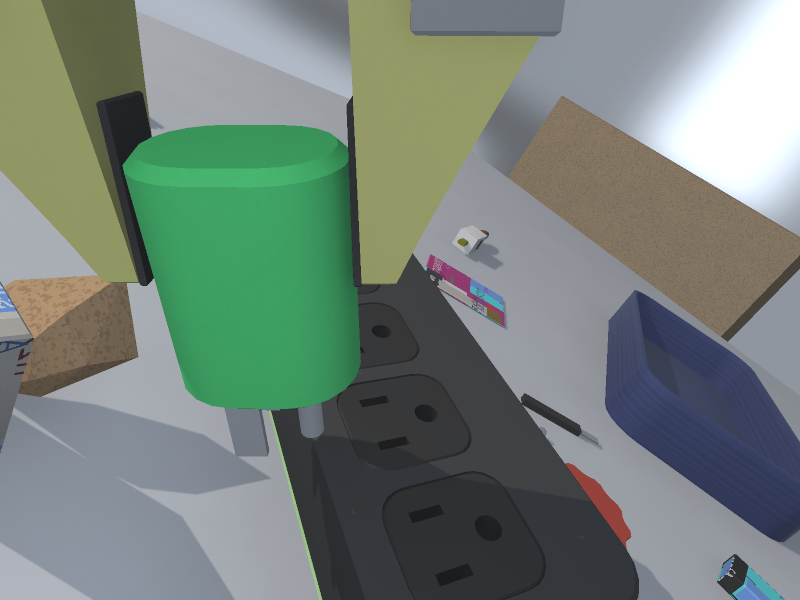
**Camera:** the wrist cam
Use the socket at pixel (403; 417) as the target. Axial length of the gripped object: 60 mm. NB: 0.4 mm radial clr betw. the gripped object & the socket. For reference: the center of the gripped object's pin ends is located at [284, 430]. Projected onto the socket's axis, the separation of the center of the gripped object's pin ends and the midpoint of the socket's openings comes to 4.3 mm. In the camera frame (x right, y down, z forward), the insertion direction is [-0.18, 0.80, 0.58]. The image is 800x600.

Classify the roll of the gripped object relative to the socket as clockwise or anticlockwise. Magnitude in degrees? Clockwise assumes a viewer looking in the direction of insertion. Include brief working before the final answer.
Across its tip, its midline runs from [245, 430] to [323, 431]
Matched to the socket, that would run from [244, 442] to [322, 420]
So it's rolled about 23° clockwise
Answer: Clockwise, 23°
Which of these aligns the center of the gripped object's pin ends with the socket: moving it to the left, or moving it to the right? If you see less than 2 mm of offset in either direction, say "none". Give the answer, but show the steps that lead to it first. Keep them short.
Tip at [284, 430], socket at [403, 417]
Gap along the axis ≈ 4.3 mm
Pushed straight in, it lands at [283, 444]
Its miss has a component of 113.3 px to the left
Scale that way ≈ 4.47 px/mm
Offset = 113.3 / 4.47 = 25.3 mm
Answer: Right
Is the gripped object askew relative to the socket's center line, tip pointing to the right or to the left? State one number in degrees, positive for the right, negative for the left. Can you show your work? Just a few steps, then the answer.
Tip at [284, 430]
50 mm back along its center line: [248, 207]
If it were straight, that would be at [301, 219]
The difference has a component of 56.7 px to the left
At about 6.47 px/mm, that's 56.7 / 6.47 = 8.8 mm
Its rear end leans asin(8.8 / 50) = 10° that way, so its tip points to the right
Answer: 10
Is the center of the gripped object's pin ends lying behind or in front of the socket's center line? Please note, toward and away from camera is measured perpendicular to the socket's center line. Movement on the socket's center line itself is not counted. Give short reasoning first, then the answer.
Tip at [284, 430], socket at [403, 417]
Gap along the axis ≈ 4.3 mm
Pushed straight in, it lands at [283, 444]
Its miss has a component of 45.9 px toward the viewer
Scale that way ≈ 3.51 px/mm
Offset = 45.9 / 3.51 = 13.1 mm
Answer: In front
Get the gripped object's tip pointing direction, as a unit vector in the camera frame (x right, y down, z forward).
[0.00, 0.84, 0.55]
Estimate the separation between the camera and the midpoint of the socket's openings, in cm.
13.0 cm
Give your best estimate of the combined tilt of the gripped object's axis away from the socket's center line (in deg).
10°
